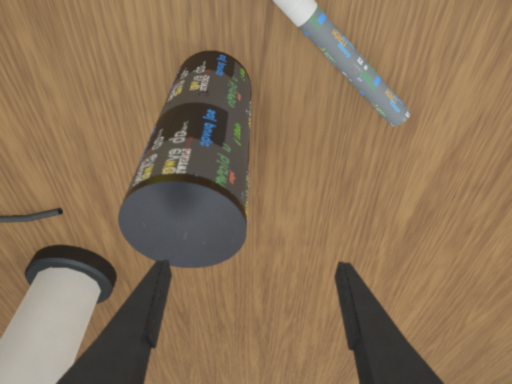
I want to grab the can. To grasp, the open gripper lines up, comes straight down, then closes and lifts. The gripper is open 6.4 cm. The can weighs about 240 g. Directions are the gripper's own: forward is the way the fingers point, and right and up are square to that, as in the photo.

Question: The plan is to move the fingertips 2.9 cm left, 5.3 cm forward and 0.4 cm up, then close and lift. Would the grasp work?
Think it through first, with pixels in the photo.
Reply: Open fingertips: (131, 173) and (261, 174)
Their height above the table: 9.8 cm
Way in: clear.
The fingers overlap it by 3.6 cm from their tips.
Width at the pads: 5.2 cm
Once gripped, the pads press on it head-on.
Weight: about 240 g
Center of mass: (202, 141), 0.1 cm horizontally from the middle of where it's gripped
The pads can hold that.
Answer: Yes.

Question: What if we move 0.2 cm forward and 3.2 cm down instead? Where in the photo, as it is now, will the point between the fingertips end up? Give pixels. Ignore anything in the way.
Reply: (252, 307)

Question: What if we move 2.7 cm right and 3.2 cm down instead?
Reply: (313, 310)
